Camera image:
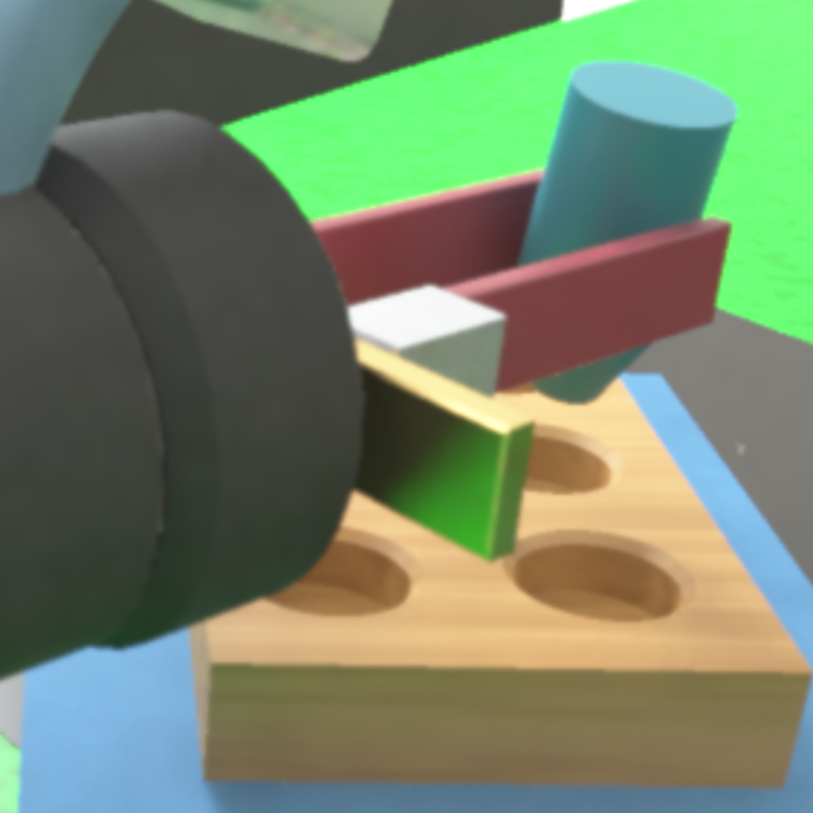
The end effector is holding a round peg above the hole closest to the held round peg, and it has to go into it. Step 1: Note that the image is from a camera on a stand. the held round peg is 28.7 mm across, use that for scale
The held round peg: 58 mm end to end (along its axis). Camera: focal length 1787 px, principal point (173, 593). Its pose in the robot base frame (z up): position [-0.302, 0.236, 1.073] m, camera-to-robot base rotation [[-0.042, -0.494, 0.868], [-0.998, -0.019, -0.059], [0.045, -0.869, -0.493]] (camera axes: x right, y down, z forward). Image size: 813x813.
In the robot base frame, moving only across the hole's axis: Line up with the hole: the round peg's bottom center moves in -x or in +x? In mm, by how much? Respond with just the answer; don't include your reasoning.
+x, 11.8 mm

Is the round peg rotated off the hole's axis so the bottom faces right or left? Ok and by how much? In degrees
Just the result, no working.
left, 7°

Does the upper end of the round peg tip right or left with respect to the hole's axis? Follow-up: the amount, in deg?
right, 7°

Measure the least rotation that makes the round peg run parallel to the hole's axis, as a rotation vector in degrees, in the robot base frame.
[-5, 7, 0]

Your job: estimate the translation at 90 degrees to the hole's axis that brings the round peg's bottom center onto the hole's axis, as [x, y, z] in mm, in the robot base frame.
[11.8, -0.7, 0.0]

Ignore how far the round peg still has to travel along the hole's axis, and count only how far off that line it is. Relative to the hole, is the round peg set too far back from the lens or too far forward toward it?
Too far forward toward the lens, 11.5 mm.

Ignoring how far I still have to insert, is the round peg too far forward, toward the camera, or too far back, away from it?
It's too far forward.

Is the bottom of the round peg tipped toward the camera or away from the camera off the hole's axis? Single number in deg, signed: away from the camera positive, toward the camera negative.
6

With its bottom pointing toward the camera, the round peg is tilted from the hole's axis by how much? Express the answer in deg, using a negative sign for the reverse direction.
-6

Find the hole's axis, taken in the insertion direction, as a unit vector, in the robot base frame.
[0.00, 0.00, -1.00]

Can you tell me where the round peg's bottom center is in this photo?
(564, 386)

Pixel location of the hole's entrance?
(538, 456)

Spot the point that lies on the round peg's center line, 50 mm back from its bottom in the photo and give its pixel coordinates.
(640, 135)

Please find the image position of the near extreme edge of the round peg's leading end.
(561, 402)

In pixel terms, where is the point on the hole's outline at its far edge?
(543, 427)

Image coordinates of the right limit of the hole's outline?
(613, 467)

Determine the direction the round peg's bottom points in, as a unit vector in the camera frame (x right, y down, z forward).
[-0.13, 0.79, 0.59]

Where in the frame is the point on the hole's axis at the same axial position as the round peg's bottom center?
(553, 362)

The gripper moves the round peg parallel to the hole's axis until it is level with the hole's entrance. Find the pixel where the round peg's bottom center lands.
(548, 482)
